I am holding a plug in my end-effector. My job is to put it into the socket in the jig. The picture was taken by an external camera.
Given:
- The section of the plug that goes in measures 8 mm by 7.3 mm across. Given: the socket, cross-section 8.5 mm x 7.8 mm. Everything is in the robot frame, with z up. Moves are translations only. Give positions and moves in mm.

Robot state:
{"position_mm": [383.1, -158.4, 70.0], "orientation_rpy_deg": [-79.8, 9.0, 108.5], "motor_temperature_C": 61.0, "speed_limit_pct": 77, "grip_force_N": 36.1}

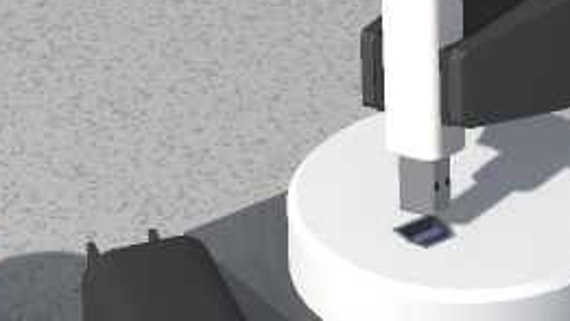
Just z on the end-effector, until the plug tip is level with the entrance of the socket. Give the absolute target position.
[383.1, -158.4, 64.5]
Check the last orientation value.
[-79.8, 9.0, 108.5]
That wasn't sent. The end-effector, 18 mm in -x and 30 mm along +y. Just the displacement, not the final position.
[-18.0, 30.0, 0.0]
